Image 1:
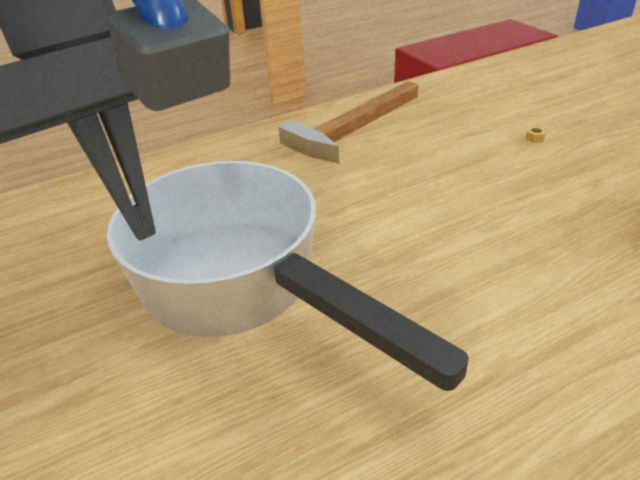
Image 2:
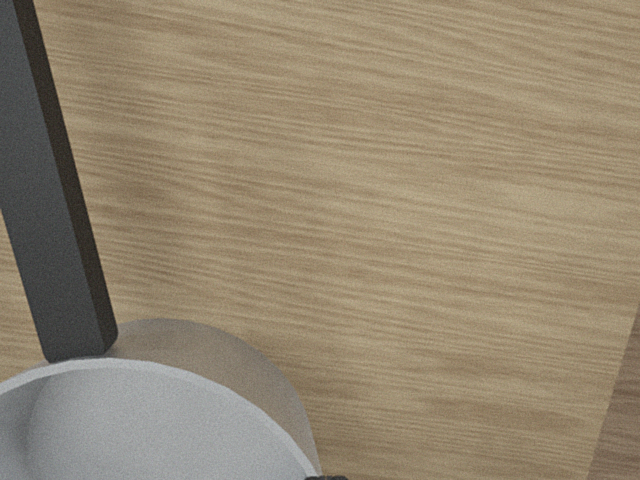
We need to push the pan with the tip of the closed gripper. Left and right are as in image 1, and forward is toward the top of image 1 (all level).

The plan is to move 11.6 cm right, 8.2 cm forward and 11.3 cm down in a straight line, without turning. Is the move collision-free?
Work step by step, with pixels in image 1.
Path of the gripper's tip: [146, 236] to [348, 279]
Height above the table: 12.4 cm to 1.1 cm
After 9.7 cm, a finger hits the pan at [269, 262].
Answer: No.
